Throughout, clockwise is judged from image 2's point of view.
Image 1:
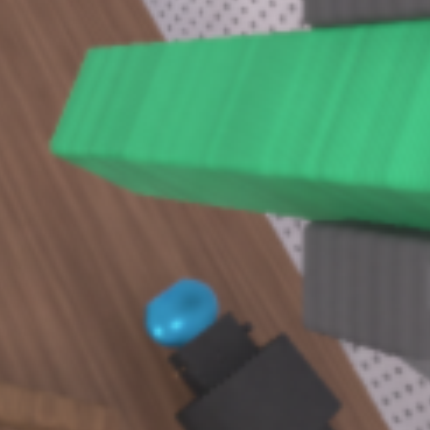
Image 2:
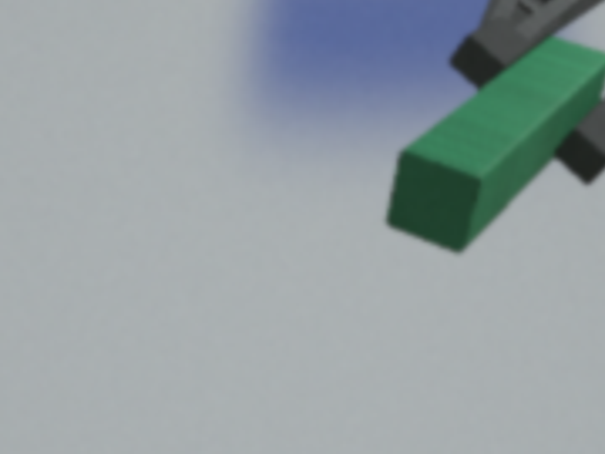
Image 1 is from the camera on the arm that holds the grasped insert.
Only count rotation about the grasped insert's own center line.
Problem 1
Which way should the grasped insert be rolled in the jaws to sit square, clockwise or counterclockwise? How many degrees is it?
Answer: Clockwise, 24°
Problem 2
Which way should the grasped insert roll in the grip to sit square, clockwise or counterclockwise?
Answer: Clockwise
